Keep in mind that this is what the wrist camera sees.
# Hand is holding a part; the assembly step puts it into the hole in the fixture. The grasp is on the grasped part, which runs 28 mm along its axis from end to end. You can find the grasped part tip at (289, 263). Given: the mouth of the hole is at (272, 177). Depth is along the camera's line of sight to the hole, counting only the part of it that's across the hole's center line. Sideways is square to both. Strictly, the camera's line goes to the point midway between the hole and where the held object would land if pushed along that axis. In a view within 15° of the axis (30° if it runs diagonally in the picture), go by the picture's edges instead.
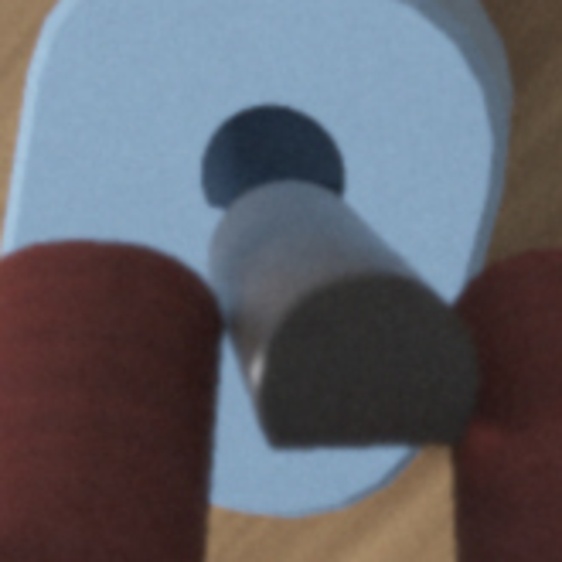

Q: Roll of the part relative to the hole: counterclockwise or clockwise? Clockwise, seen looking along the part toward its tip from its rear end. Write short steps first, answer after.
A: Across its tip, its midline runs from (206, 264) to (370, 261)
Matched to the hole, that would run from (208, 246) to (368, 279)
So it's rolled about 12° counterclockwise
Final answer: counterclockwise
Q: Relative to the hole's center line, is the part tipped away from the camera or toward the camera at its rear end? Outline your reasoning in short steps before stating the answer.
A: Tip at (289, 263)
20 mm back along its center line: (339, 342)
If it were straight, that would be at (224, 399)
The difference has a component of 98.0 px toward the camera
At about 21.37 px/mm, that's 98.0 / 21.37 = 4.6 mm
Its rear end leans asin(4.6 / 20) = 13° that way, so its tip points away from the camera
Final answer: toward
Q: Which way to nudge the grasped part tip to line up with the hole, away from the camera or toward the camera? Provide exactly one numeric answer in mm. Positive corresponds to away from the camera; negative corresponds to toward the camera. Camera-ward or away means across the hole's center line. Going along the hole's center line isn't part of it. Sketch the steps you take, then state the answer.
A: Tip at (289, 263), hole at (272, 177)
Gap along the axis ≈ 26.8 mm
Pushed straight in, it lands at (343, 146)
Its miss has a component of 60.9 px toward the camera
Scale that way ≈ 14.11 px/mm
Offset = 60.9 / 14.11 = 4.3 mm
Final answer: 4.3
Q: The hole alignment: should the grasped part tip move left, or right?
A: left
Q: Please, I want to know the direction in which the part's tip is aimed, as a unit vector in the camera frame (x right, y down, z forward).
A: [-0.11, -0.26, 0.96]
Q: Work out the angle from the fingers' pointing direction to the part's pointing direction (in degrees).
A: 33 degrees
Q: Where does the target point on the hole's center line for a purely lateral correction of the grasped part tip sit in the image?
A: (200, 299)
